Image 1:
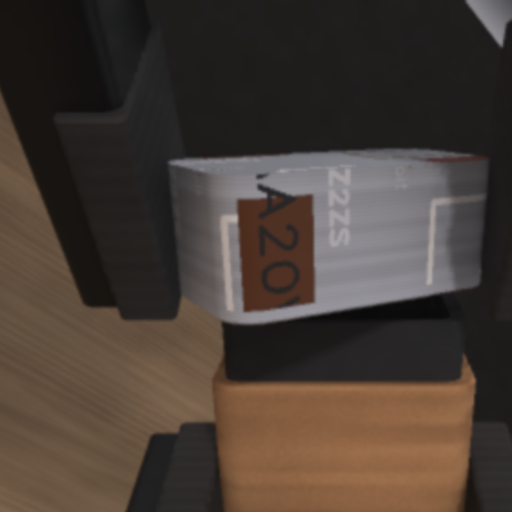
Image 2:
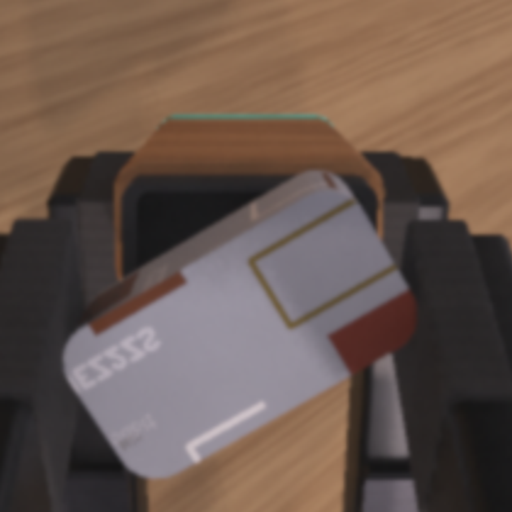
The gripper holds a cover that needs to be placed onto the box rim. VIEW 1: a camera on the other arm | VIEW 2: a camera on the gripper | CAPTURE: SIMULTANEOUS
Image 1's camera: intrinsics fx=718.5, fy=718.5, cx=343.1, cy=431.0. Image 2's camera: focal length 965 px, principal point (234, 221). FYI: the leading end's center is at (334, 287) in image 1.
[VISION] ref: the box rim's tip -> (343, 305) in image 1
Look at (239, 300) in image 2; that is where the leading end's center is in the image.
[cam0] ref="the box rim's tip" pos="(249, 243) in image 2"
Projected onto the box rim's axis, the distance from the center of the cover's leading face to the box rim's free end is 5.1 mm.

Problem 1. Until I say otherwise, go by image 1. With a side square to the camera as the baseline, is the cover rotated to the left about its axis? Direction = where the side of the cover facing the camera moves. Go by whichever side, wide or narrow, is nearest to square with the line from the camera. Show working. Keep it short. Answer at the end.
Across its leading end, its midline runs from (198, 308) to (446, 270)
Square to the camera, that would run from (191, 288) to (476, 287)
So it's rolled about 30° to the right
Answer: no
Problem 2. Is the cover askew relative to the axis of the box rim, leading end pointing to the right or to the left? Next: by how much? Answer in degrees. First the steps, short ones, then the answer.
Leading end at (334, 287)
10 mm back along its center line: (333, 222)
If it were straight, that would be at (333, 222)
The difference has a component of 0.0 px to the right
At about 6.57 px/mm, that's 0.0 / 6.57 = 0.0 mm
Its rear end leans asin(0.0 / 10) = 0° that way
Answer: 0°
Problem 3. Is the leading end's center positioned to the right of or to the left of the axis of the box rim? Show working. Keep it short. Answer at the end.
Leading end at (334, 287), box rim at (343, 305)
Gap along the axis ≈ 5.1 mm
Pushed straight on, it lands at (334, 318)
Its miss has a component of 9.3 px to the left
Scale that way ≈ 6.02 px/mm
Offset = 9.3 / 6.02 = 1.5 mm
Answer: left
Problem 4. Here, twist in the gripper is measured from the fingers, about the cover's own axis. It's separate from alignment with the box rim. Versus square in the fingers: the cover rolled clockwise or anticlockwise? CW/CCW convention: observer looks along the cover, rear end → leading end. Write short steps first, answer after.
Across its leading end, its midline runs from (198, 308) to (446, 270)
Square in the fingers, that would run from (191, 287) to (476, 287)
So it's rolled about 31° anticlockwise
Answer: anticlockwise
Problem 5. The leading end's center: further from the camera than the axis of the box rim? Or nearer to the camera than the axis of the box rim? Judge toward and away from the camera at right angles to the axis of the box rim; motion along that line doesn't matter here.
nearer
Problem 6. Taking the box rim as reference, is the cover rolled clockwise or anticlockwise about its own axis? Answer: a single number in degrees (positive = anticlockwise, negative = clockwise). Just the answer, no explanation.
+31
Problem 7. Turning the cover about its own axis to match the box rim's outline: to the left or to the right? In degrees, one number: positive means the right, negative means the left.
-31
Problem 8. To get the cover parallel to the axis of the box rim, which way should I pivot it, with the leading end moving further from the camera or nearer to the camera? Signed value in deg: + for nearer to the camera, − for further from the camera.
0
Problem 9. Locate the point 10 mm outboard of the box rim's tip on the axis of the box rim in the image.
(343, 246)
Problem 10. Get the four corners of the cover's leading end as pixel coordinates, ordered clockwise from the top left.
(170, 289), (406, 257), (493, 285), (231, 330)
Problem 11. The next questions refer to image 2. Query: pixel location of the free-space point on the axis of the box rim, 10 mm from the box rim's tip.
(249, 258)
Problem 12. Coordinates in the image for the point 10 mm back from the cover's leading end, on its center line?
(239, 319)
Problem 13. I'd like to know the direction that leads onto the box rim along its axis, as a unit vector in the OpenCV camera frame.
[0.01, -0.19, 0.98]
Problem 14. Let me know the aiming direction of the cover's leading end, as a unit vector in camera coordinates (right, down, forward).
[0.01, -0.19, 0.98]
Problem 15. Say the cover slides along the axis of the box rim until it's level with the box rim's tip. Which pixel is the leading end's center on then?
(239, 291)
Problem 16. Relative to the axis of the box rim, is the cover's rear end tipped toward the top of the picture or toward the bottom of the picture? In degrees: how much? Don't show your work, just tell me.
0°
